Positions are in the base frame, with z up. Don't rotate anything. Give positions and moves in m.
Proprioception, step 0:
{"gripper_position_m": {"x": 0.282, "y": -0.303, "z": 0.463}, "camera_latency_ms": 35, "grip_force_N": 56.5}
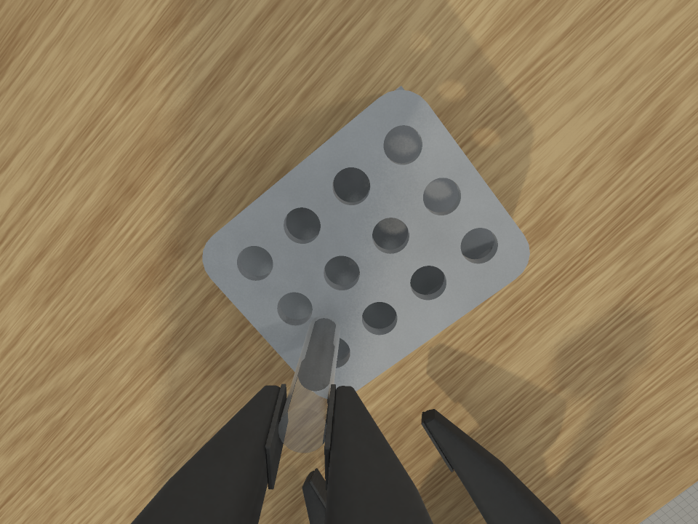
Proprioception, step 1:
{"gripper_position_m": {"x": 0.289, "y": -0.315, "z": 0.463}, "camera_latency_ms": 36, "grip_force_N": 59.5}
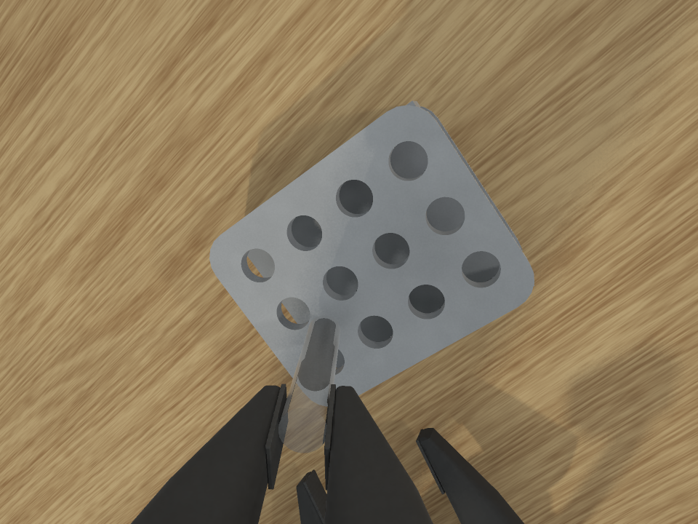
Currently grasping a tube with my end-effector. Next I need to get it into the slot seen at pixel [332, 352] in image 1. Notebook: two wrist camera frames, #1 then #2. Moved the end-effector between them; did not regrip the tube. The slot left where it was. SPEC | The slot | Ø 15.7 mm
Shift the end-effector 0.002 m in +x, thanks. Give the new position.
{"x": 0.291, "y": -0.315, "z": 0.463}
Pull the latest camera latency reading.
36 ms
